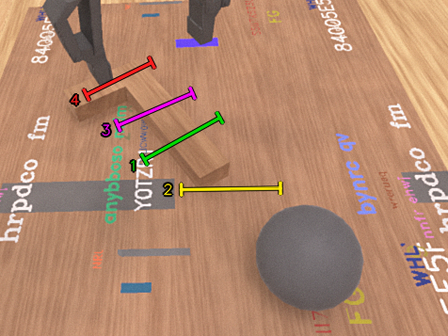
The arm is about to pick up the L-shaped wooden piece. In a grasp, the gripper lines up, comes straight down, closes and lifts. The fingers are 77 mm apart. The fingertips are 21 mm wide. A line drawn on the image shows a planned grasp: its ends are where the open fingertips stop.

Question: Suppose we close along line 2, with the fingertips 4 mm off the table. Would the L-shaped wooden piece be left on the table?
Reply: Yes.
